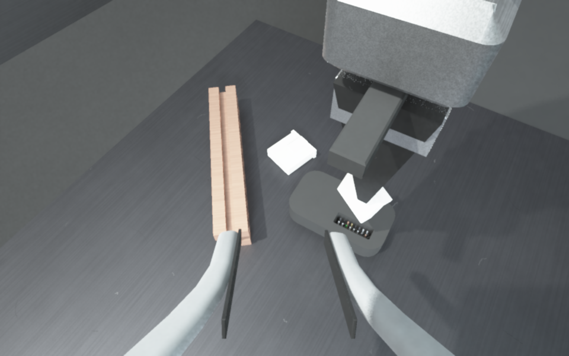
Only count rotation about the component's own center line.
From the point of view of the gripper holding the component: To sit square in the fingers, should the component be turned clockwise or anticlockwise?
anticlockwise
